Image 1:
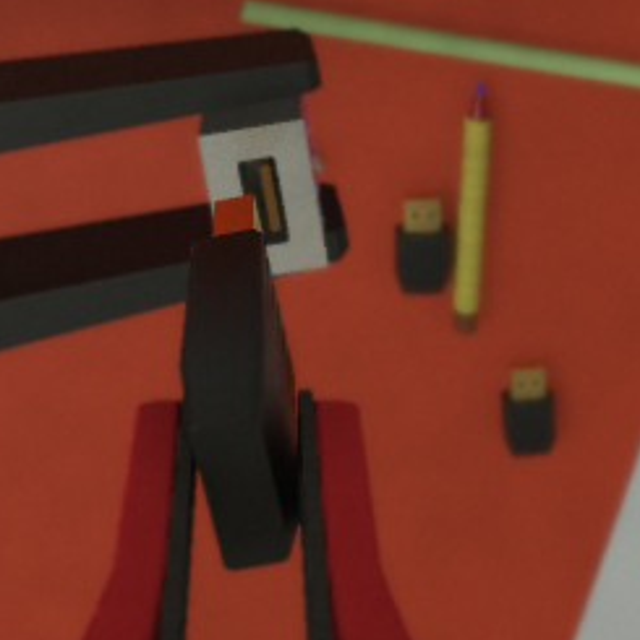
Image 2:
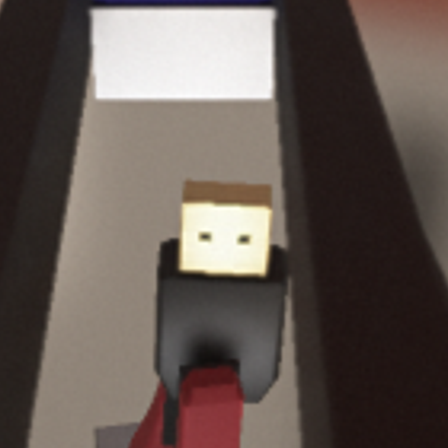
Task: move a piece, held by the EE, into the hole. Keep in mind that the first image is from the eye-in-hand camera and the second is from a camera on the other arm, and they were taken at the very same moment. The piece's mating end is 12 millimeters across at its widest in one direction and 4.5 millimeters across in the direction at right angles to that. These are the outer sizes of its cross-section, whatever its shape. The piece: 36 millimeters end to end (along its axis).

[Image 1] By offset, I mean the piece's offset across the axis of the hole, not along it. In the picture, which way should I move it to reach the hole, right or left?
right
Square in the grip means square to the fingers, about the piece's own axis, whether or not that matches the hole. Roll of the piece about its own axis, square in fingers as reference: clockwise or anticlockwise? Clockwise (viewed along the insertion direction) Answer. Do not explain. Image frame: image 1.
Anticlockwise
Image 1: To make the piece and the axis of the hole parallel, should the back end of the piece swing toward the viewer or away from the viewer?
Toward
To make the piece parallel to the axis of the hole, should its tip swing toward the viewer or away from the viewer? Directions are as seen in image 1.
Away
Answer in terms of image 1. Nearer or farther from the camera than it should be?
nearer
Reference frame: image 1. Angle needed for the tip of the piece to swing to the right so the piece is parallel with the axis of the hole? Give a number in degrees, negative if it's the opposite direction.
1
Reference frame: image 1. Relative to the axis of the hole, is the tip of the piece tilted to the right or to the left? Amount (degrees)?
Left, 1°
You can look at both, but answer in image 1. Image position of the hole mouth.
[263, 202]
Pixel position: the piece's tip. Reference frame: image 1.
[244, 243]
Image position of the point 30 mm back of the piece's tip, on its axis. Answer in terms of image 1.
[242, 439]
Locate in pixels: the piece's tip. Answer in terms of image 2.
[227, 192]
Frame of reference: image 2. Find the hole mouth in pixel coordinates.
[185, 65]
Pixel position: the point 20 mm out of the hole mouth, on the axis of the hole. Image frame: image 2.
[187, 187]
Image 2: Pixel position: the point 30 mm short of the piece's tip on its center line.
[217, 354]
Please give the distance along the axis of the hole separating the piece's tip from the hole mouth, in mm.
20 mm
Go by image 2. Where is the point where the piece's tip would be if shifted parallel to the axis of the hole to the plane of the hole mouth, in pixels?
[228, 71]
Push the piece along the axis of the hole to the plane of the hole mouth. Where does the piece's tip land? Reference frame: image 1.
[247, 166]
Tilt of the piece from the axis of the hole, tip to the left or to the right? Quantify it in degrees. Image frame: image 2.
Right, 3°
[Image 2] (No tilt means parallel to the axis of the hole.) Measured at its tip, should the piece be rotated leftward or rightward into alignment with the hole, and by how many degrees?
Leftward, 3°
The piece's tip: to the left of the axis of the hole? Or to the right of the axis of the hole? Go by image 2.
Right
